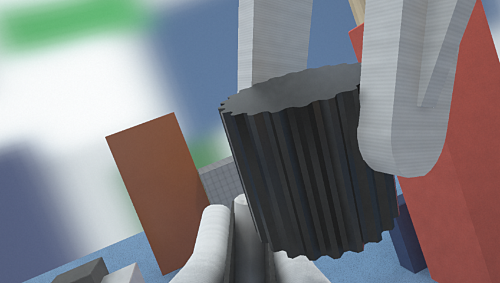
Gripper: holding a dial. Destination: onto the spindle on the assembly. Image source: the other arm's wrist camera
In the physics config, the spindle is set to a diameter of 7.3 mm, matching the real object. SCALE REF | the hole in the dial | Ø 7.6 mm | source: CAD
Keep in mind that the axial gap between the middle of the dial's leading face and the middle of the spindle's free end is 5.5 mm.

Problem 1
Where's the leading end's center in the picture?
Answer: (323, 211)
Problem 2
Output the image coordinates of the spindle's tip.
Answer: (249, 196)
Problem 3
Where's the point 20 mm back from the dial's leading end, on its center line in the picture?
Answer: (296, 90)
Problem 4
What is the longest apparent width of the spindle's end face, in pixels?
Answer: 25 px
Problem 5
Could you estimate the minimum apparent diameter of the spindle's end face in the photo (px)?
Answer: 8 px
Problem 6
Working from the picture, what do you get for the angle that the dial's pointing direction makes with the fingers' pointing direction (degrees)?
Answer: 23 deg
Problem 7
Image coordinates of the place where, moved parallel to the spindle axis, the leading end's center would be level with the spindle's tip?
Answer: (322, 244)
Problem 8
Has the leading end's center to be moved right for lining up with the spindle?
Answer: No
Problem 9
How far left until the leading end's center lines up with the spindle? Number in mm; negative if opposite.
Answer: 13.8
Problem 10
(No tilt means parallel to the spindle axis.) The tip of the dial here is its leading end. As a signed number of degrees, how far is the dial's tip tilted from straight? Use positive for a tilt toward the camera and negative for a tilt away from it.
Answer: -13°
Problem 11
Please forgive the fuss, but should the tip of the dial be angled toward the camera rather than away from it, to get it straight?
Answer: Yes
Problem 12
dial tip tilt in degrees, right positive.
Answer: 14
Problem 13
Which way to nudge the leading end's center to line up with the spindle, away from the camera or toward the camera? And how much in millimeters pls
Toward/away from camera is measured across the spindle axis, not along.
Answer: Away, 24.0 mm
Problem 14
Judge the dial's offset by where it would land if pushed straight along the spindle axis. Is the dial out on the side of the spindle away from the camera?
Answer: No
